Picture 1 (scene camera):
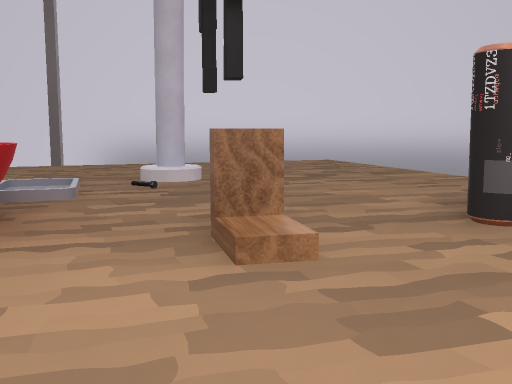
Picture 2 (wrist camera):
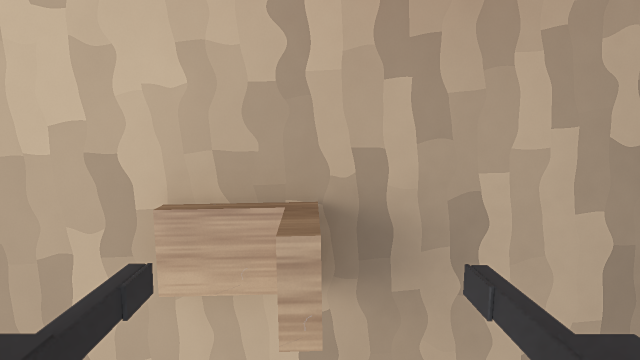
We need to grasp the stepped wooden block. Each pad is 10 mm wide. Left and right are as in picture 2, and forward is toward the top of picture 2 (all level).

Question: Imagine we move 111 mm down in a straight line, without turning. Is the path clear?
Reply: No.
